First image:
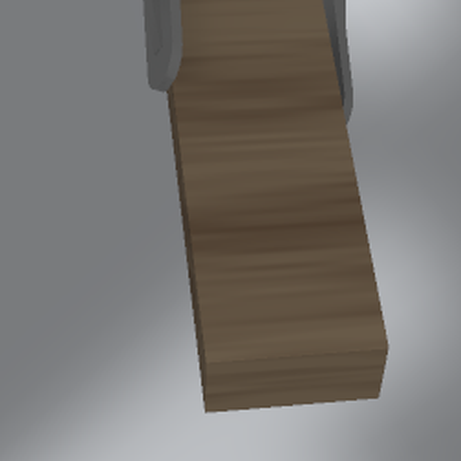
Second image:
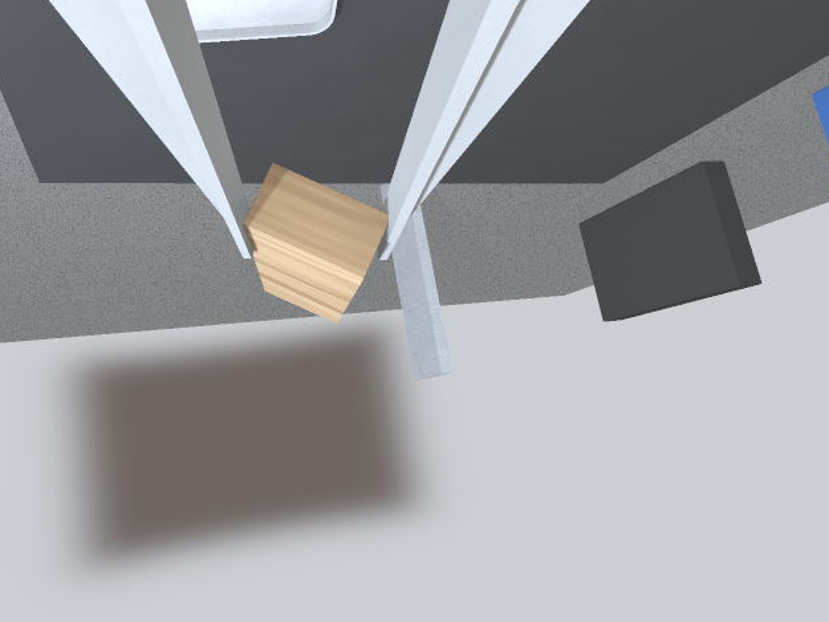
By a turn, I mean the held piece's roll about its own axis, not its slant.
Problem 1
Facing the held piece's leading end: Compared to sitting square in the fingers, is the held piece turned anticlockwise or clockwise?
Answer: Anticlockwise
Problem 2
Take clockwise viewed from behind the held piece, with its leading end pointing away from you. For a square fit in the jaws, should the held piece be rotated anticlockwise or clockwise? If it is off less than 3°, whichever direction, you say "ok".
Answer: Anticlockwise
